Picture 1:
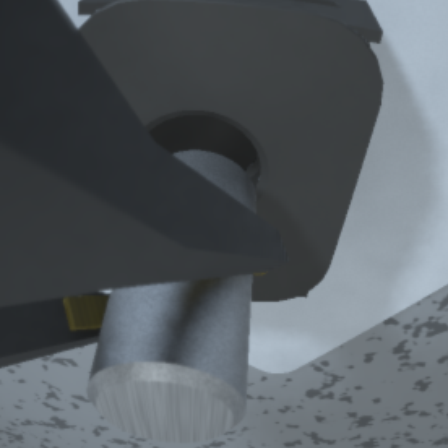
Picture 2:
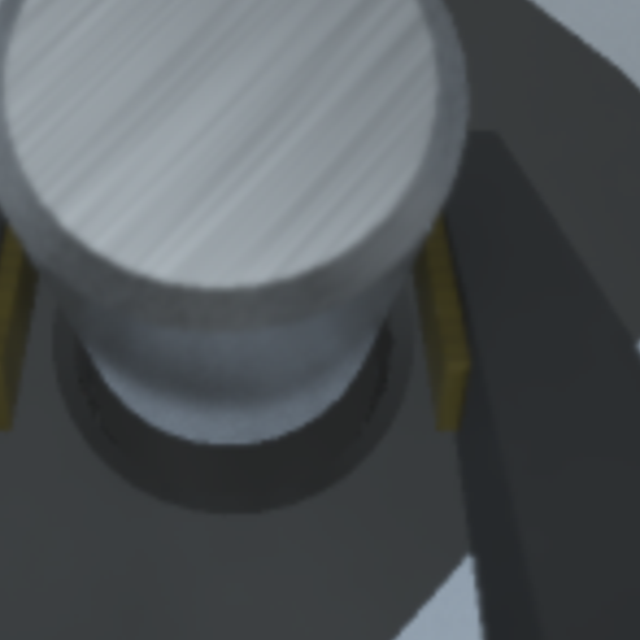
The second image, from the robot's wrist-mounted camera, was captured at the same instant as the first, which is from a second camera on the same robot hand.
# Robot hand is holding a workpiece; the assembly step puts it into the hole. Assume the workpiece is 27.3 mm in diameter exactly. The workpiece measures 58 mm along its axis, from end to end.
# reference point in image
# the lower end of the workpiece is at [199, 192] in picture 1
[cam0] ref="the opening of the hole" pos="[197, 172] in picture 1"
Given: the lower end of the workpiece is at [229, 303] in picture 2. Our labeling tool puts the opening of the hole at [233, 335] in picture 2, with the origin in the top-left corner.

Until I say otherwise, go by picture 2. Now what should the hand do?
Shift the workpiece 1.8 mm down in the image. Then push it straight in.
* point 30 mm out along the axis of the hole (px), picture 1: [180, 258]
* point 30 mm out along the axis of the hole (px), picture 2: [231, 264]
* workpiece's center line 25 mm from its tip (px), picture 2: [226, 235]
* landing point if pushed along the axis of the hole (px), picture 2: [229, 318]
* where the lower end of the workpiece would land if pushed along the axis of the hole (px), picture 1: [202, 176]
